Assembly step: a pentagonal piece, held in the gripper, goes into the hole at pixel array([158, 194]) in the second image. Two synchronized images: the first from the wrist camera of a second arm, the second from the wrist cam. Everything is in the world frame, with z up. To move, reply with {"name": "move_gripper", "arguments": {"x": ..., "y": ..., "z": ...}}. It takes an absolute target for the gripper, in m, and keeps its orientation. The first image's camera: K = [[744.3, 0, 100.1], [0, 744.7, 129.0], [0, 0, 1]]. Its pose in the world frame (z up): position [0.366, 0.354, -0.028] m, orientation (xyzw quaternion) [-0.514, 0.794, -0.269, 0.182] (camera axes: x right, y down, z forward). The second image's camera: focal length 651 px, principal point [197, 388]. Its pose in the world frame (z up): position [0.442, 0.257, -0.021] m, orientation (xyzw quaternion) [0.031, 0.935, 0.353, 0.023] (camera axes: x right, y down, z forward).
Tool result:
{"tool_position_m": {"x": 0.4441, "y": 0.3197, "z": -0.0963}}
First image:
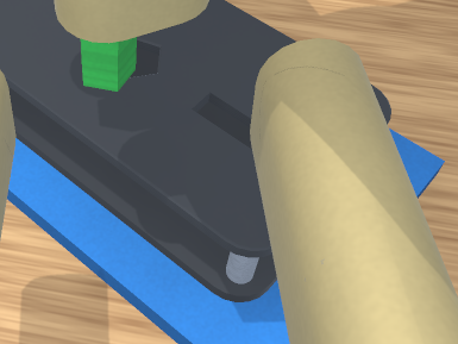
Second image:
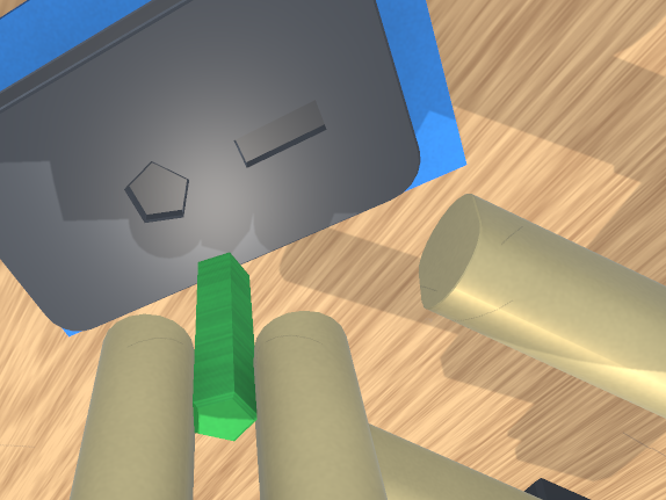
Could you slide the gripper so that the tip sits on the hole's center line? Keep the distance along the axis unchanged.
{"name": "move_gripper", "arguments": {"x": 0.4550, "y": 0.3090, "z": -0.0963}}
